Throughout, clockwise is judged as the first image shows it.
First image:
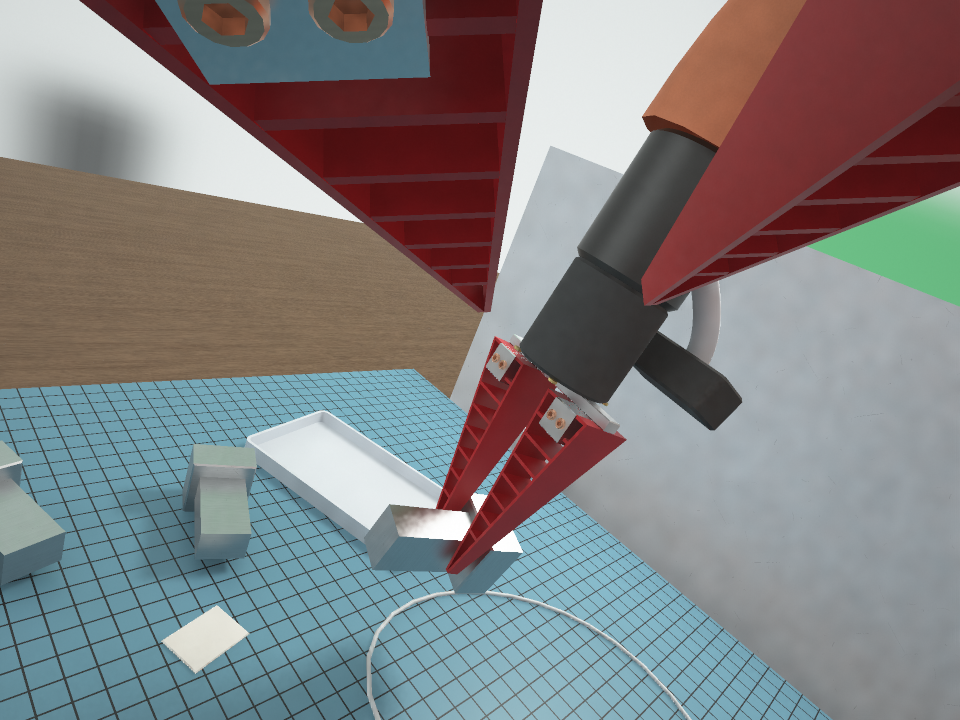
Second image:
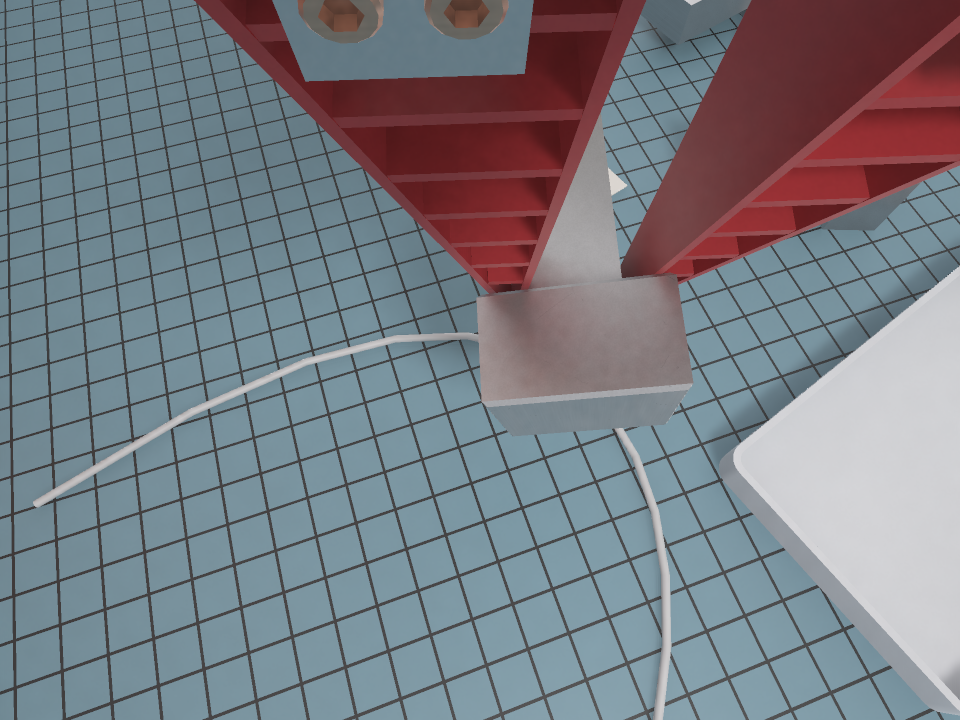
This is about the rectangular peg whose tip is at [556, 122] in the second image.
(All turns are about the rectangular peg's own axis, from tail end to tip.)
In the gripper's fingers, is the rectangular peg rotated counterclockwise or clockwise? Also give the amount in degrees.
clockwise, 11°

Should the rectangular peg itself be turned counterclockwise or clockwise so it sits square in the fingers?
counterclockwise
